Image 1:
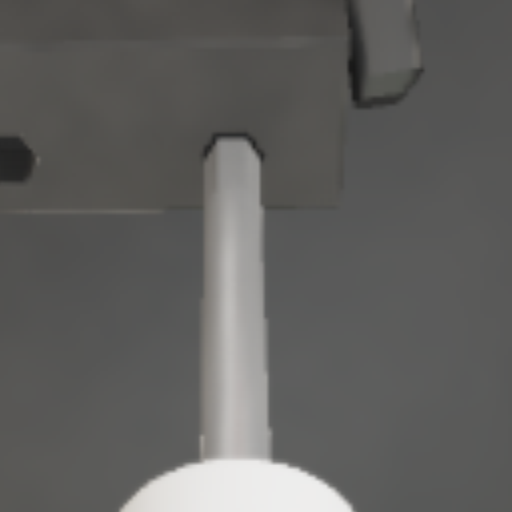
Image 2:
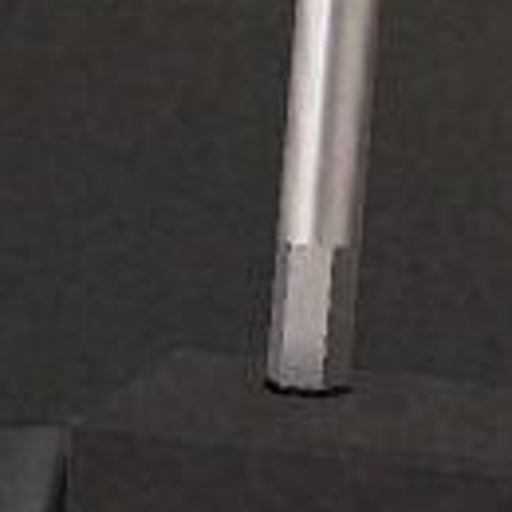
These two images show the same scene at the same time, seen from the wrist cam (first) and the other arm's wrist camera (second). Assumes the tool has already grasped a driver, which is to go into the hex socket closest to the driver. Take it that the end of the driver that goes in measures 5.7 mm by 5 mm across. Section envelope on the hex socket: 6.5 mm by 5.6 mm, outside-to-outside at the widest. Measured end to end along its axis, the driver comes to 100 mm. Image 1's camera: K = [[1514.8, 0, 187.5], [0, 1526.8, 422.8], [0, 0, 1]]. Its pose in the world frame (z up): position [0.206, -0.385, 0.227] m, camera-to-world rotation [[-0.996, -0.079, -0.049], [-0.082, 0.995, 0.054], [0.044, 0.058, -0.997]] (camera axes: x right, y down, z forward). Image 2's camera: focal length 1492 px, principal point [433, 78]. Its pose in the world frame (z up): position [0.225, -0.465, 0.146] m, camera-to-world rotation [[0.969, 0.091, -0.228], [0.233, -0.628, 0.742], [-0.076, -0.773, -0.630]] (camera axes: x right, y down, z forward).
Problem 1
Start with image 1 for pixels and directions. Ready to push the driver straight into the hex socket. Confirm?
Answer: Yes. It's lined up and straight, so push it straight in.
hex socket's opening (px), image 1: [232, 157]
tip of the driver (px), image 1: [232, 158]
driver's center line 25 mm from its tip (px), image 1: [233, 301]
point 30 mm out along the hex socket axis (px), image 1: [233, 333]
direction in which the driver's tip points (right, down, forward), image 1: [0.02, -0.66, 0.75]
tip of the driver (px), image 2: [307, 383]
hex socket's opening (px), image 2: [307, 386]
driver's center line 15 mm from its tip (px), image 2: [325, 167]
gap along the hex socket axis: 0.1 mm
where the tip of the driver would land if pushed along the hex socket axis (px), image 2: [307, 386]
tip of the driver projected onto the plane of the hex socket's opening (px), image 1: [232, 157]
